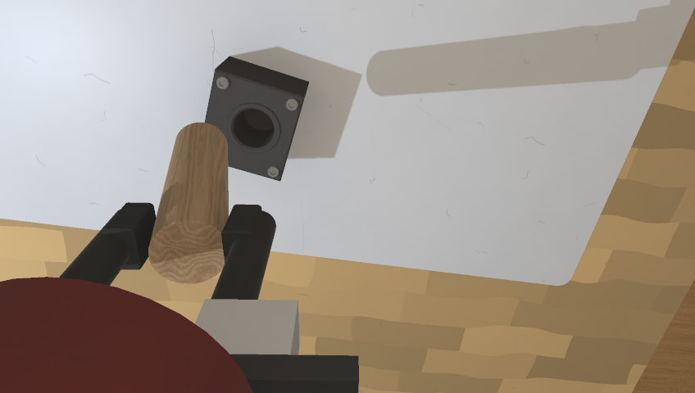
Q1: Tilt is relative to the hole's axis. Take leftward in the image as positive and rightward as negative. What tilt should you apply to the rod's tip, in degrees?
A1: -13°
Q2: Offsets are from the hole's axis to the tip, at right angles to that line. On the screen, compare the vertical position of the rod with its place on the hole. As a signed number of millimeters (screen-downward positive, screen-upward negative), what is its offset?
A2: -10.7 mm
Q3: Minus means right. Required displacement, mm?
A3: -12.3 mm
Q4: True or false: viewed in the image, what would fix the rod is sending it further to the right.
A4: True
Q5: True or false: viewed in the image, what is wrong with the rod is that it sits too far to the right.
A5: False
